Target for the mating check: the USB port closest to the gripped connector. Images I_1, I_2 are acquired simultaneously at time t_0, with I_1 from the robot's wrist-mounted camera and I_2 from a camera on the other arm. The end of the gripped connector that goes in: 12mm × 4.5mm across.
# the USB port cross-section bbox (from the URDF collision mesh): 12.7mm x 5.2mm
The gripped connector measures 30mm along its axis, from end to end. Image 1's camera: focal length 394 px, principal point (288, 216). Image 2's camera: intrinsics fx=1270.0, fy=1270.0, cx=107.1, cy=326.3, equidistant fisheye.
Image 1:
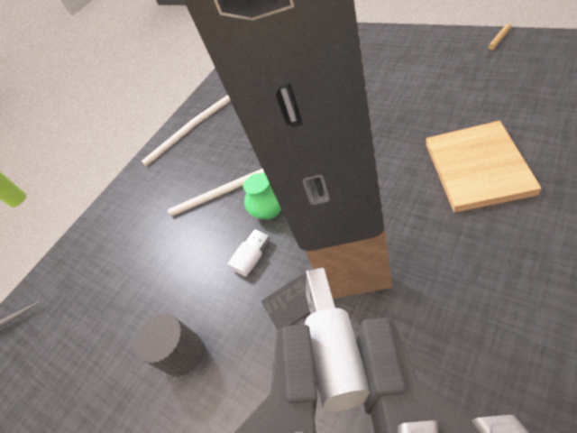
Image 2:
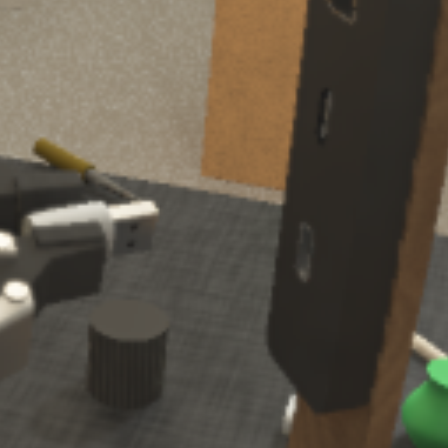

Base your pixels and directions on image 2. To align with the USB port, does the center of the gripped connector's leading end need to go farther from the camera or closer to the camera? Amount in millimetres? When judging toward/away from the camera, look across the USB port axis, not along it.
farther, 2.3 mm

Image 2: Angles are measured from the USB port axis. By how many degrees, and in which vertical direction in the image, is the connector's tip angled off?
3° up

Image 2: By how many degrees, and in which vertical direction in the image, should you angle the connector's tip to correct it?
3° down

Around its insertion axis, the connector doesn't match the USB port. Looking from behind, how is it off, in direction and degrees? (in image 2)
Clockwise by 14°

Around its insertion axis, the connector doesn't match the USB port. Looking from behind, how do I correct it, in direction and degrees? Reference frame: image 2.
Counter-clockwise by 14°
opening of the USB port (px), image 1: (316, 190)
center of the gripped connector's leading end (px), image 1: (314, 280)
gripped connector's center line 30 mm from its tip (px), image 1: (345, 399)
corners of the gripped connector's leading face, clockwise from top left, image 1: (306, 270), (323, 267), (321, 290), (305, 293)
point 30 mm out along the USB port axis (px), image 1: (328, 265)
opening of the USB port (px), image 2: (304, 252)
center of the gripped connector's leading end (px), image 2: (151, 225)
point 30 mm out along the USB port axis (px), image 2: (191, 265)
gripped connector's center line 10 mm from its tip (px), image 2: (111, 232)
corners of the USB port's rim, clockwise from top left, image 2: (303, 224), (312, 234), (305, 280), (296, 269)
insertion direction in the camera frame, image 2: [0.95, -0.13, 0.29]
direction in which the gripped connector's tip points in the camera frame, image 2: [0.91, -0.19, 0.37]
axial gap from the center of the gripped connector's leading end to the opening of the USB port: 39.6 mm
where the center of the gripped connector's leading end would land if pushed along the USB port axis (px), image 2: (303, 209)
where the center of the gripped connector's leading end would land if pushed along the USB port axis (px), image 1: (299, 173)
